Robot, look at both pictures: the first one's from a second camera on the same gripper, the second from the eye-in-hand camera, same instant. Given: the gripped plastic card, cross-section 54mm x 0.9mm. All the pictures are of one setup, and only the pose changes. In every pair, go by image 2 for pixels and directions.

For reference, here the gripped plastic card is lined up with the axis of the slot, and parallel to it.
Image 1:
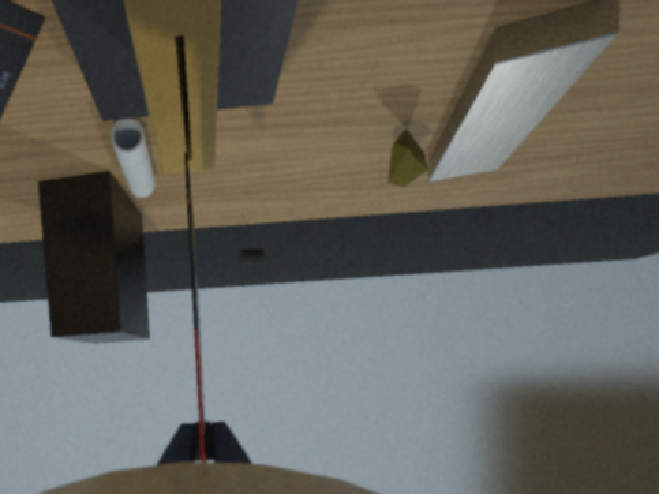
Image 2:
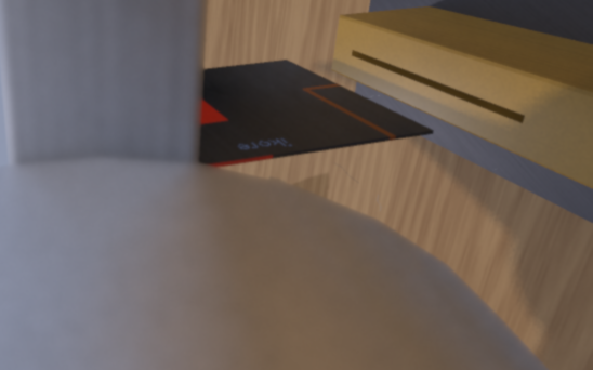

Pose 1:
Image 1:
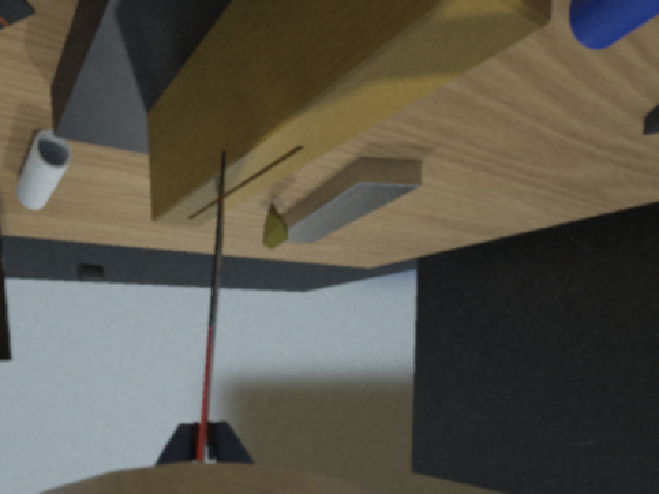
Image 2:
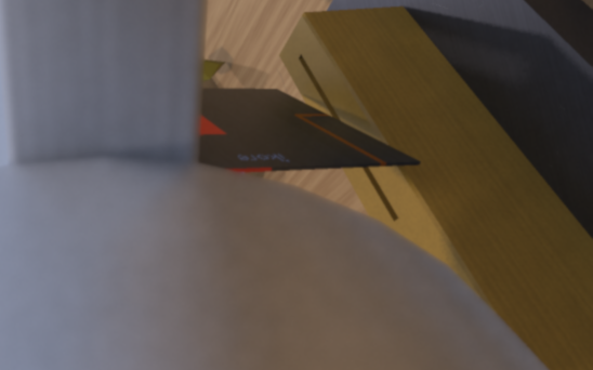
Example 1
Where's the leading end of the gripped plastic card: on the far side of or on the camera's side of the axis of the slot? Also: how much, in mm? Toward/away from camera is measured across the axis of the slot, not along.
2.6 mm to the camera's side

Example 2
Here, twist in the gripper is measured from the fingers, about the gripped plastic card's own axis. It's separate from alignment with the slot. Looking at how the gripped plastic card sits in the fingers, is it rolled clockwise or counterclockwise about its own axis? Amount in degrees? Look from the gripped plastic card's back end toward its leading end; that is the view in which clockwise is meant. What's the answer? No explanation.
2° counterclockwise

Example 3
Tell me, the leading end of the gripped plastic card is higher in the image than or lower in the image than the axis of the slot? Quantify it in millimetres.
2.5 mm higher

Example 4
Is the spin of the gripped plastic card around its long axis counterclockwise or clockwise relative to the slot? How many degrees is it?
33° counterclockwise

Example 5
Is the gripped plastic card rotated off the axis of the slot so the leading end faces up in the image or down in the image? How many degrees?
4° down

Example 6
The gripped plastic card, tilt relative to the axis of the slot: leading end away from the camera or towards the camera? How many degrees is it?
6° away

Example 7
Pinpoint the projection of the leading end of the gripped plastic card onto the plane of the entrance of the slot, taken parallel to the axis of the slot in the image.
(347, 119)

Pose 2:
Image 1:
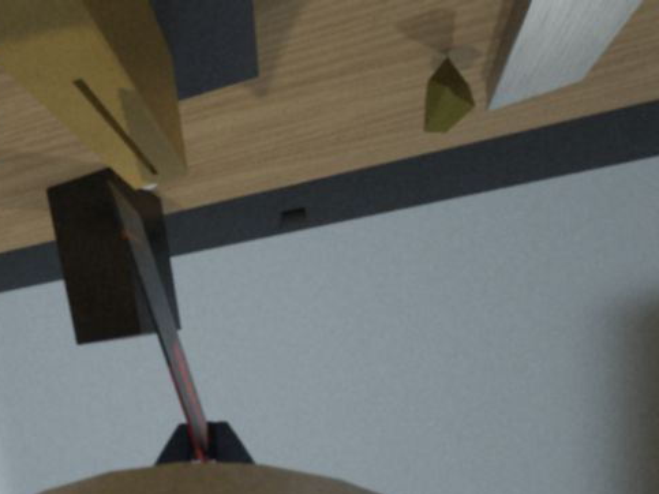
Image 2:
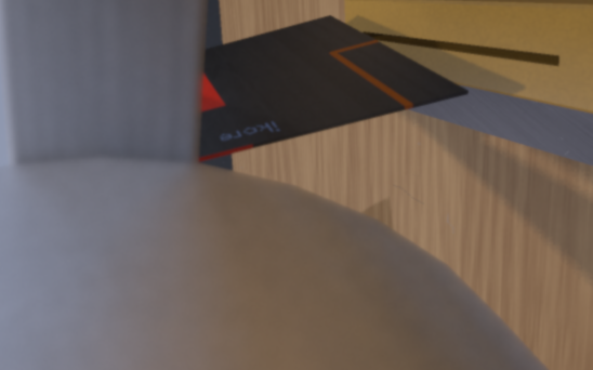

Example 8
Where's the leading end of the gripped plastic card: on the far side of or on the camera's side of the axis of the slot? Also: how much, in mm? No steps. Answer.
2.2 mm to the camera's side

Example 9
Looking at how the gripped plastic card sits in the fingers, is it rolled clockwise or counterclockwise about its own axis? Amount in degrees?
2° clockwise

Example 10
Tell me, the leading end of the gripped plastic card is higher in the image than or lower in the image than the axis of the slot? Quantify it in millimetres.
1.9 mm higher

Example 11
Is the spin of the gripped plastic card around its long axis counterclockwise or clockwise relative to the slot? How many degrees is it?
10° clockwise

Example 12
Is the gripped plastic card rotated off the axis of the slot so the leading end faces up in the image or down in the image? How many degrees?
5° up

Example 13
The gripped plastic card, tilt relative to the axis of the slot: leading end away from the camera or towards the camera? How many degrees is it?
11° towards

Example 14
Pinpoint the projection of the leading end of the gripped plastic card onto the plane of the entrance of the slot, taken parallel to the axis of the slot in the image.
(445, 35)
